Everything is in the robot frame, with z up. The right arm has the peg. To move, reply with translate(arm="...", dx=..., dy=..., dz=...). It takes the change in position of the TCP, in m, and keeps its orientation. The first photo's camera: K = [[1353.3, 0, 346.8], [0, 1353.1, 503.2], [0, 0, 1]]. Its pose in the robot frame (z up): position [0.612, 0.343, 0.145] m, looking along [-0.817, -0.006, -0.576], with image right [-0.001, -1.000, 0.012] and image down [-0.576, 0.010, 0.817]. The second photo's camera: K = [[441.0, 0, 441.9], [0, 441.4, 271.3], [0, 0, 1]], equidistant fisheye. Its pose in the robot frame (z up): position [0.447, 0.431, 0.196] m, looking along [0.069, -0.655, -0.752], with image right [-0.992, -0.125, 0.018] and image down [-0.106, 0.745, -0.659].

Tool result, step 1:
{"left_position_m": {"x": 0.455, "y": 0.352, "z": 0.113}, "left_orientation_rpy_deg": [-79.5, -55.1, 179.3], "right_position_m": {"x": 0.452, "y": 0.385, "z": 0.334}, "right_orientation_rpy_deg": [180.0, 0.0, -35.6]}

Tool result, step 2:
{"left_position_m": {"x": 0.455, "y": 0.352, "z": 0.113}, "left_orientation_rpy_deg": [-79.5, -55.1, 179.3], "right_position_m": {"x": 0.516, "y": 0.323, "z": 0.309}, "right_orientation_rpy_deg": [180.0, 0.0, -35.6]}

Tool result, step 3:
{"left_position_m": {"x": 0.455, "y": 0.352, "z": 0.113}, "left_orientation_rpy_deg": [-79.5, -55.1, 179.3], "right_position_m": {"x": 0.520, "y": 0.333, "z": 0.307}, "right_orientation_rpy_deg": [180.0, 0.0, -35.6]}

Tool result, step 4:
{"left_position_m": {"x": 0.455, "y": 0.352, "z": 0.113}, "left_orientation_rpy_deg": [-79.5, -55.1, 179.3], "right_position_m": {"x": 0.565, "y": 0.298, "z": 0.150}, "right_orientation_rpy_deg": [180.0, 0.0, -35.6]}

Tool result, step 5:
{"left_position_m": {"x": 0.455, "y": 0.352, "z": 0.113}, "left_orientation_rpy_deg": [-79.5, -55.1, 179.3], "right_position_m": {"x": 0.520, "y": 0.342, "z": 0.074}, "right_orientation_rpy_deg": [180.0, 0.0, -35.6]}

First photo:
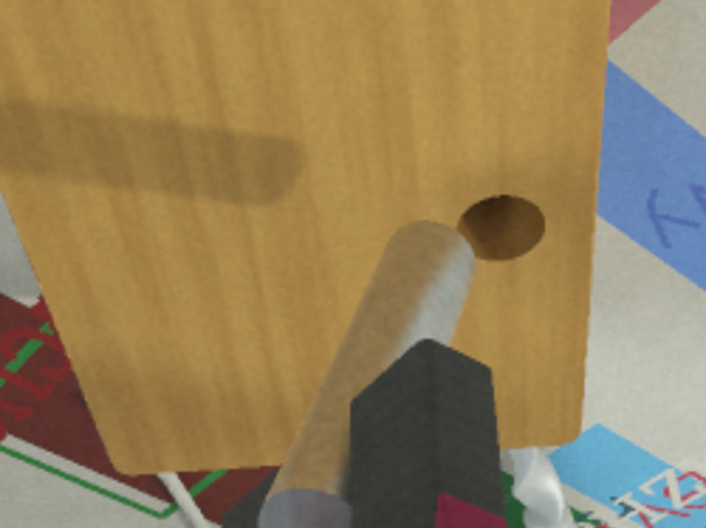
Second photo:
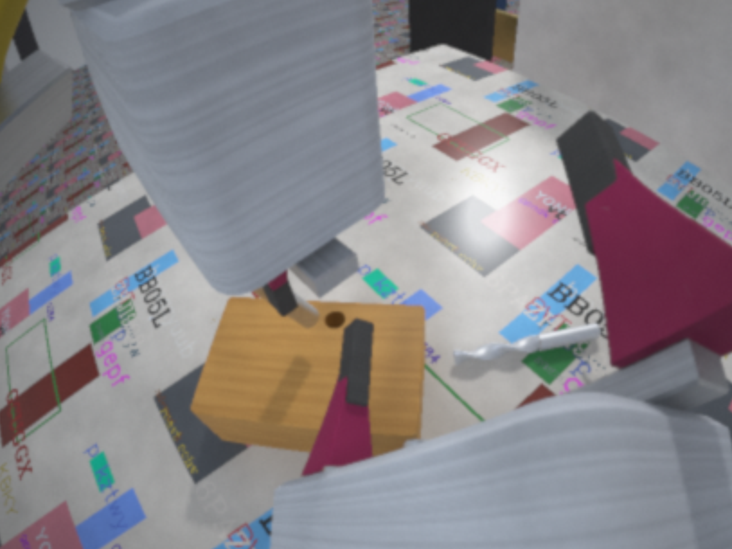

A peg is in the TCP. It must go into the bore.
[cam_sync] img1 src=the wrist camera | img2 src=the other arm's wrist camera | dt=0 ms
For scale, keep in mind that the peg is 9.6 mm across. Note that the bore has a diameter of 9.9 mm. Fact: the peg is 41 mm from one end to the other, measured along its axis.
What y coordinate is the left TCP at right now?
0.352 m
